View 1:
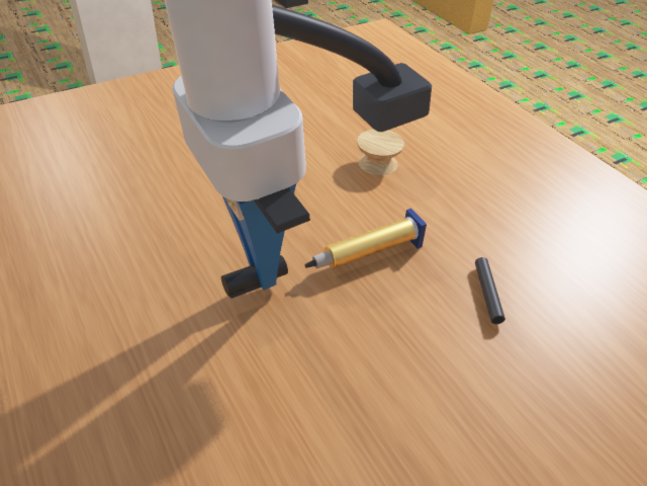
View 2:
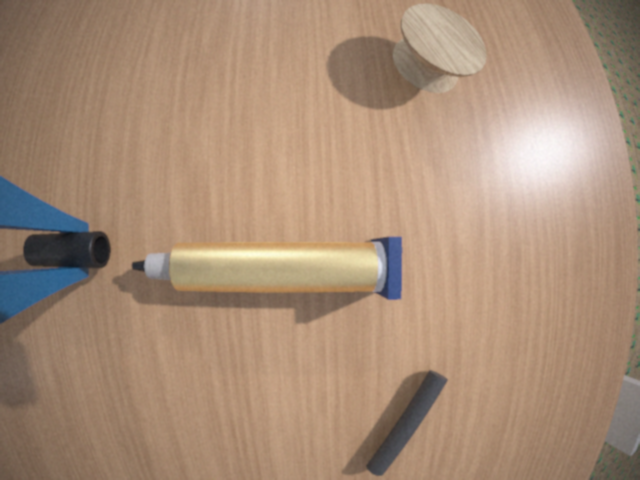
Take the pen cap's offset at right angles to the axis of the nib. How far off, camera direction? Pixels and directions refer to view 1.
2.2 mm too far from the camera.
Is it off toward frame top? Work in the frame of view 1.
Yes
